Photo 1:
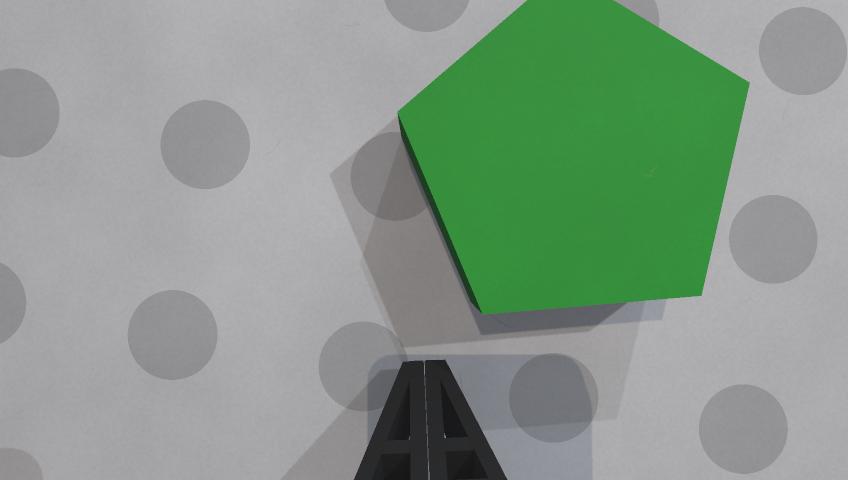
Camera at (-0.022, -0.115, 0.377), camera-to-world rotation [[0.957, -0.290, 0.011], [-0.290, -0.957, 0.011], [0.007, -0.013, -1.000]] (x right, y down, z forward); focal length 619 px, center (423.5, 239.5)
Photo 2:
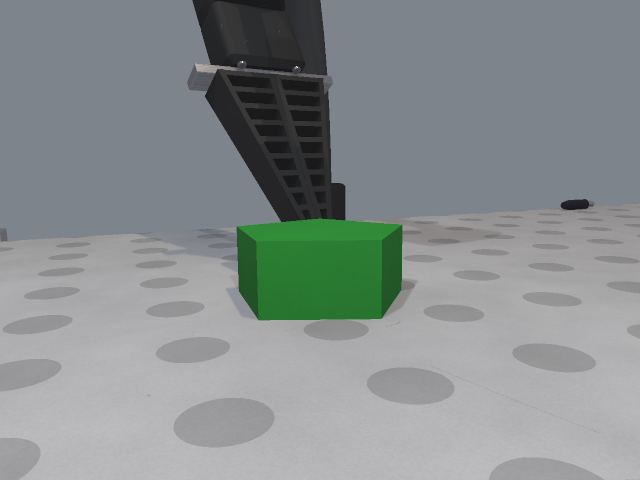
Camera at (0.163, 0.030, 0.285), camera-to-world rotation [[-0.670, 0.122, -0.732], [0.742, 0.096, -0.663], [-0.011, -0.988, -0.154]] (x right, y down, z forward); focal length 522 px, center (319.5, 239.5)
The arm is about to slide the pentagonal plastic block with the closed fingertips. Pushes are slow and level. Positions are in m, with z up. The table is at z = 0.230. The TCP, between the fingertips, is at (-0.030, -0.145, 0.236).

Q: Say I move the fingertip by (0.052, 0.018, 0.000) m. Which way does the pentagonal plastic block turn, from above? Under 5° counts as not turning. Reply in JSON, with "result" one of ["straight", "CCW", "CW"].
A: {"result": "CCW"}
